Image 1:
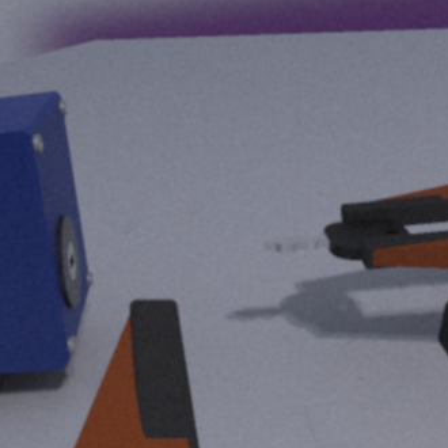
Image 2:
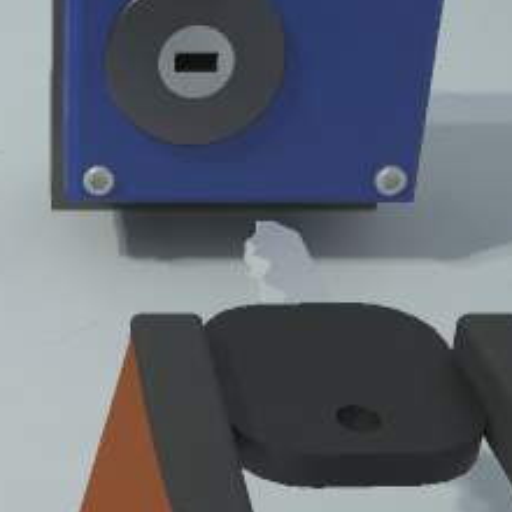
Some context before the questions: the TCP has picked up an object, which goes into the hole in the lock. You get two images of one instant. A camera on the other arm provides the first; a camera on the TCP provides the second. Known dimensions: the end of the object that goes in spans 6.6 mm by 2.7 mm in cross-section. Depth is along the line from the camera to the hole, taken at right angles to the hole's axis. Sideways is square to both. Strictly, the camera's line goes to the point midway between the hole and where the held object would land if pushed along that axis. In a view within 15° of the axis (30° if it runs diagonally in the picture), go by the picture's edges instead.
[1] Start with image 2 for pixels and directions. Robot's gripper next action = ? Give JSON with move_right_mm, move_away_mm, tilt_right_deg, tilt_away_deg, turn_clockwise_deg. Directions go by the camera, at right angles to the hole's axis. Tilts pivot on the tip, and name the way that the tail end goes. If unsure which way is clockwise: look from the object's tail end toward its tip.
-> {"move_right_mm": 0.4, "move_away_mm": -0.8, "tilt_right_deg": -1, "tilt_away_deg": -3, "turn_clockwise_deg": 0}
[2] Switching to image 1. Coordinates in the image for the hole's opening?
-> (71, 261)
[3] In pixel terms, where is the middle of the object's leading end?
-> (265, 246)
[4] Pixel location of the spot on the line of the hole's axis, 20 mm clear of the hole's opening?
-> (132, 255)
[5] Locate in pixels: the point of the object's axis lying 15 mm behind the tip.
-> (313, 242)
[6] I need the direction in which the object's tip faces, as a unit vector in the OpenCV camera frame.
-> [-0.99, 0.07, 0.08]
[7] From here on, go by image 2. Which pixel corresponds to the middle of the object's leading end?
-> (263, 231)
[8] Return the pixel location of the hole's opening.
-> (196, 62)
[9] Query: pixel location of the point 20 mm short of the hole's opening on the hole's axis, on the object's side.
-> (213, 103)
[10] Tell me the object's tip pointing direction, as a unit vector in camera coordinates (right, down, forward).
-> [-0.04, -0.46, 0.89]
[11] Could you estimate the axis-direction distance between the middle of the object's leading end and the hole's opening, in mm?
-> 62.4
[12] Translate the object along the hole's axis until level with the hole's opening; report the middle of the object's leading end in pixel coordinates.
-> (196, 67)
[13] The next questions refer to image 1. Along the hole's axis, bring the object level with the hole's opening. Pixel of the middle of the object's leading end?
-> (72, 263)
